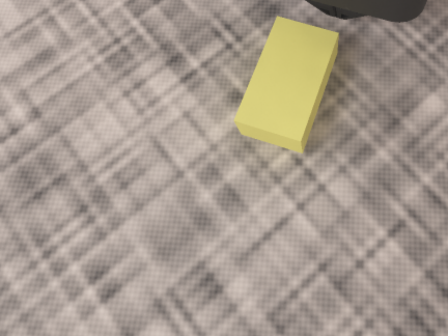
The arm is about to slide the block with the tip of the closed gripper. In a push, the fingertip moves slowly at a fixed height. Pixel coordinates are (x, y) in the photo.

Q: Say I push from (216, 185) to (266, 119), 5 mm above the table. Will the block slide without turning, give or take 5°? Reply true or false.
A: true

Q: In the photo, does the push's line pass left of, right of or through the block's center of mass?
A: Through it

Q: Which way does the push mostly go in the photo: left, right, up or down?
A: up
